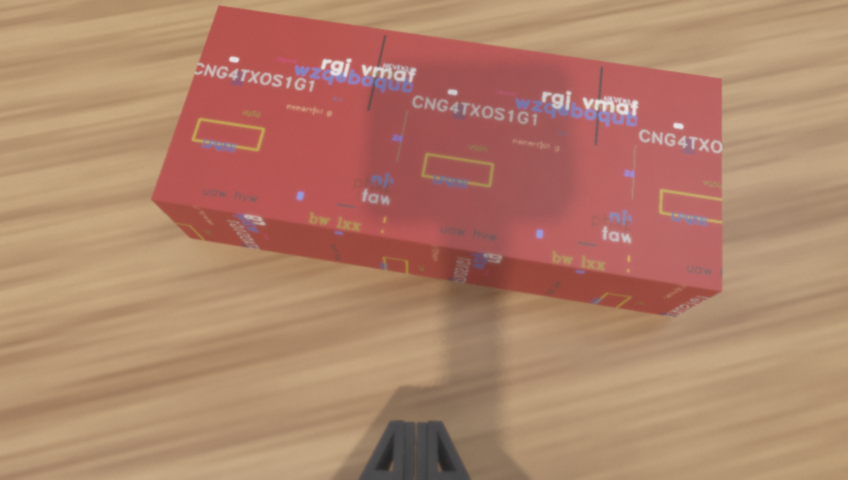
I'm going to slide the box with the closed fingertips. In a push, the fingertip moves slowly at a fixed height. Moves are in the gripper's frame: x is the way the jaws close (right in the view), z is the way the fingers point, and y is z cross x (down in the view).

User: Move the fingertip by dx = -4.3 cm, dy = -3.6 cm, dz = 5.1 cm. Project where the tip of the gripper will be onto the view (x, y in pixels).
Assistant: (243, 159)

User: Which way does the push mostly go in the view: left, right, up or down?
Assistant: up

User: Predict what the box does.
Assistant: It slides, and turns clockwise by about 15° (seen from above).

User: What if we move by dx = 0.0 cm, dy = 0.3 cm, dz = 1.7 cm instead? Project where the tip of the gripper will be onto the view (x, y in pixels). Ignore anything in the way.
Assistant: (416, 379)
